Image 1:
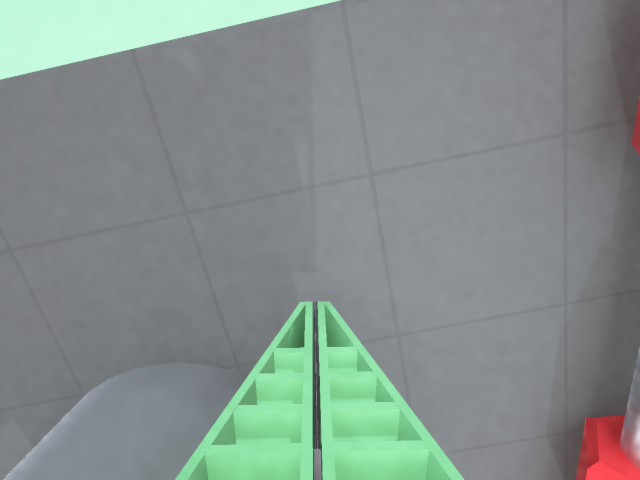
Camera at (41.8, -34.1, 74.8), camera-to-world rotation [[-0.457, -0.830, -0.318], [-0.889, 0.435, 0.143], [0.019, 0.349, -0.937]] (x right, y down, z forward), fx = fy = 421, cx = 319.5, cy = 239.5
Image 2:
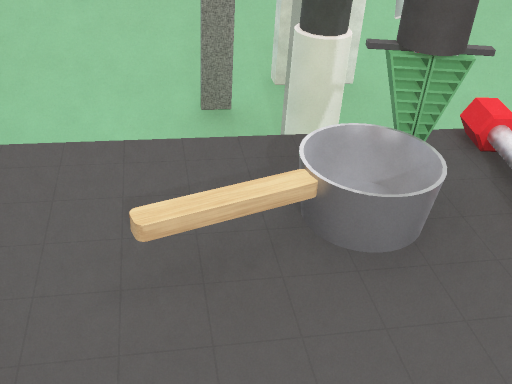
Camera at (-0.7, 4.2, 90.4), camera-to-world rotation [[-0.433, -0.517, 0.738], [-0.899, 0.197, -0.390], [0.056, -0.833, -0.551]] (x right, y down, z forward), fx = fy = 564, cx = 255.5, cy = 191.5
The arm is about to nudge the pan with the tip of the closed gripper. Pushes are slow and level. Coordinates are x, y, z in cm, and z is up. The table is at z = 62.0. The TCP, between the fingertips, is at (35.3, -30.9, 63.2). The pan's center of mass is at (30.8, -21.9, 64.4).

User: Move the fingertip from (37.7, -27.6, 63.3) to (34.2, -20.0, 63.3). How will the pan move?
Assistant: It slides, and turns counterclockwise by about 30° (seen from above).
